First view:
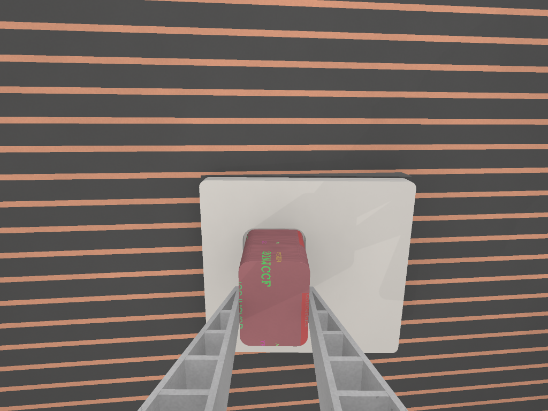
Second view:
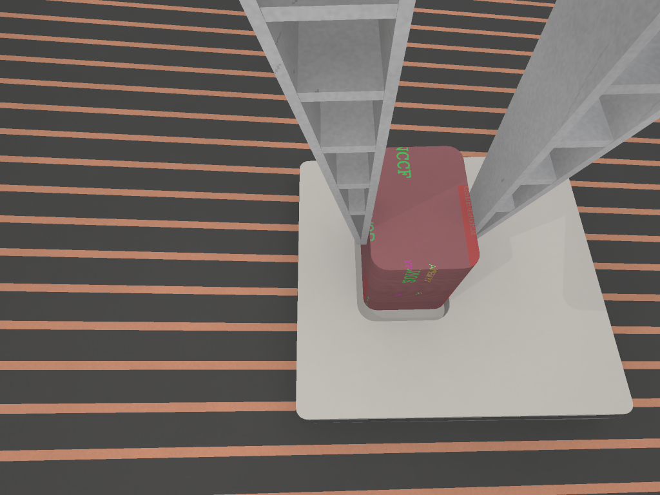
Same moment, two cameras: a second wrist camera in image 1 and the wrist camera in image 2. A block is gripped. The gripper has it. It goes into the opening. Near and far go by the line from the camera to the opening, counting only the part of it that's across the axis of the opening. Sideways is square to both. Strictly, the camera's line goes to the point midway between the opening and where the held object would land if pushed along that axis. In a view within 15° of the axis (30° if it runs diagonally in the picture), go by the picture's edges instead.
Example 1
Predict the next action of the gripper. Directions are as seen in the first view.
Shift the block 0.0016 m to the far side. Then slide it straight in.
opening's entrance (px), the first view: (274, 266)
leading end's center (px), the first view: (274, 264)
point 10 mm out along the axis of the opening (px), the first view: (273, 276)
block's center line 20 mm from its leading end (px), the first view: (274, 284)
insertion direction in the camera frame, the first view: [0.01, -0.26, 0.97]
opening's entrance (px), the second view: (399, 263)
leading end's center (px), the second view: (400, 257)
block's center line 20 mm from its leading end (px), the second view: (409, 232)
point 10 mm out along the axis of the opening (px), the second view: (403, 251)
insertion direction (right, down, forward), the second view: [0.02, 0.40, 0.92]
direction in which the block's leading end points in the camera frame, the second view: [0.02, 0.40, 0.92]
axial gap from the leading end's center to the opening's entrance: 0.0011 m
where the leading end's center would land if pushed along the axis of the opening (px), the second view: (400, 258)
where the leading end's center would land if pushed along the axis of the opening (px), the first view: (274, 263)
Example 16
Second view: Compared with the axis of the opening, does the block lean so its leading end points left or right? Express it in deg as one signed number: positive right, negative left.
0
